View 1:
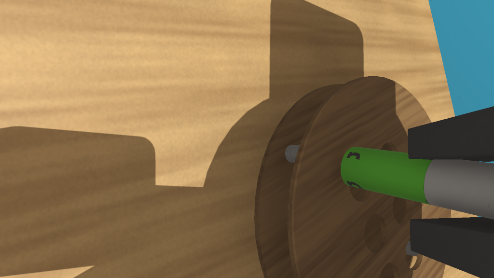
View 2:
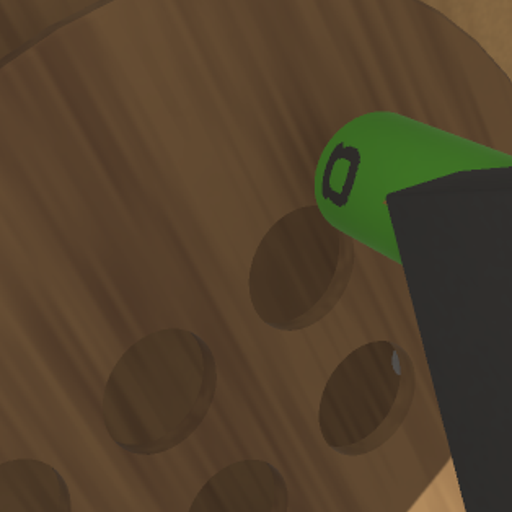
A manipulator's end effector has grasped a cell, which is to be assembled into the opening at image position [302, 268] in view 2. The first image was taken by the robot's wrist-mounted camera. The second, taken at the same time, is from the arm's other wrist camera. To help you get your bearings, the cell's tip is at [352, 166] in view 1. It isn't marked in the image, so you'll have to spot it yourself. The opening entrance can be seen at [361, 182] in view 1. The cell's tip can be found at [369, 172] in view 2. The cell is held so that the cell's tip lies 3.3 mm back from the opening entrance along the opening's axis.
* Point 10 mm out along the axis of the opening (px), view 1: [394, 183]
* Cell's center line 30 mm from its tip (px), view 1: [480, 188]
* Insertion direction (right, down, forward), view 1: [-0.60, 0.06, 0.80]
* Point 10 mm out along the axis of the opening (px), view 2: [391, 309]
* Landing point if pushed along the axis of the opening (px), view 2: [340, 163]
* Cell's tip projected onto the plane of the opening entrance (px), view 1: [342, 166]

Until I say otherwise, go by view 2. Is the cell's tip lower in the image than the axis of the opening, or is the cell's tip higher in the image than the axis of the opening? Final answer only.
Higher

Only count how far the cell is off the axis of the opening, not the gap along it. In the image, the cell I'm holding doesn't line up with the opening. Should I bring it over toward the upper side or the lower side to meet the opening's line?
lower

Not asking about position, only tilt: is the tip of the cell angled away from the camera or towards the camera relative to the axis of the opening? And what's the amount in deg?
Away, 7 deg

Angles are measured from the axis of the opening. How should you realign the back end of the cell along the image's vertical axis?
Tilt it up

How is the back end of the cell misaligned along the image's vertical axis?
Tilted down
